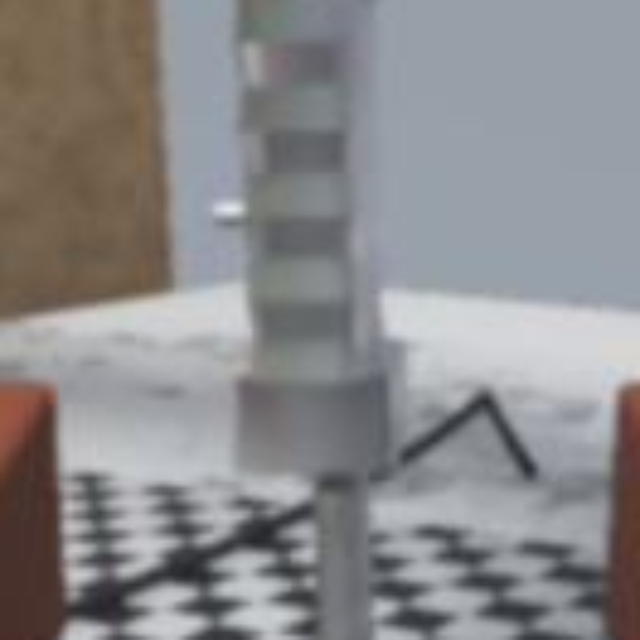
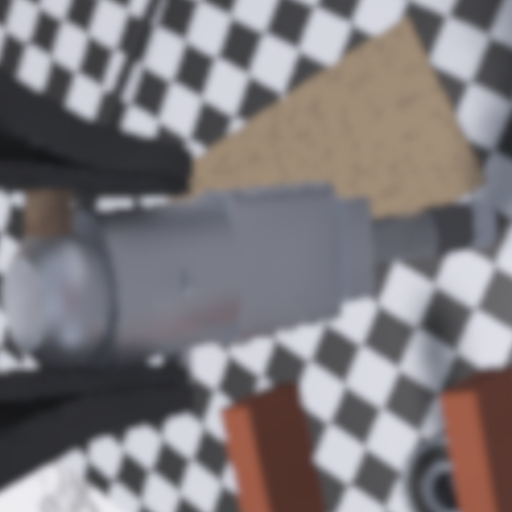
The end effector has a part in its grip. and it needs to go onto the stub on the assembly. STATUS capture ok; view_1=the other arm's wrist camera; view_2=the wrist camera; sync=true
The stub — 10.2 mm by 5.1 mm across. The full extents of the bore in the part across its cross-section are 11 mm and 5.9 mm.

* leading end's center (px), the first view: [325, 449]
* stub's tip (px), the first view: [341, 470]
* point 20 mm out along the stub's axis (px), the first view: [335, 259]
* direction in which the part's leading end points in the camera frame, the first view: [0.03, 0.96, 0.27]
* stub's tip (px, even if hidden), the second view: [353, 246]
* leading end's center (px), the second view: [341, 247]
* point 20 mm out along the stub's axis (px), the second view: [296, 256]
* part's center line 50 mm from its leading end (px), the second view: [176, 276]
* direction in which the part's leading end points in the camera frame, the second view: [0.47, -0.12, 0.88]
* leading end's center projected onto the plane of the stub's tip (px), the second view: [347, 246]
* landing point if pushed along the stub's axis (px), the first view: [325, 470]
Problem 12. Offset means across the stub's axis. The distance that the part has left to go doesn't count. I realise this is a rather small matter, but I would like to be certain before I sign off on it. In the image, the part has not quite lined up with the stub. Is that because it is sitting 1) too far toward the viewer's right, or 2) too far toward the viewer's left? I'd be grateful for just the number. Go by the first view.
2
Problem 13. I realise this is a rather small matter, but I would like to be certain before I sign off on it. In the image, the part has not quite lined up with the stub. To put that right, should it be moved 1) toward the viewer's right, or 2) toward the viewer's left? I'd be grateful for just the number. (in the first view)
1
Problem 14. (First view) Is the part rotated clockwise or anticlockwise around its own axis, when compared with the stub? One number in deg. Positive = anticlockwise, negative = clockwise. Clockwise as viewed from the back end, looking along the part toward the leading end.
-1
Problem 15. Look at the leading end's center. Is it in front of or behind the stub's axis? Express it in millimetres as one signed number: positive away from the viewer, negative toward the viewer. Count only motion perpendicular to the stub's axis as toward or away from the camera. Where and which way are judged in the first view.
0.2
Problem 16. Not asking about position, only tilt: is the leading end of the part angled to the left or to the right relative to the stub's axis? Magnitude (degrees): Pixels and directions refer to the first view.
0°
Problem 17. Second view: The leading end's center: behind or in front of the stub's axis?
behind
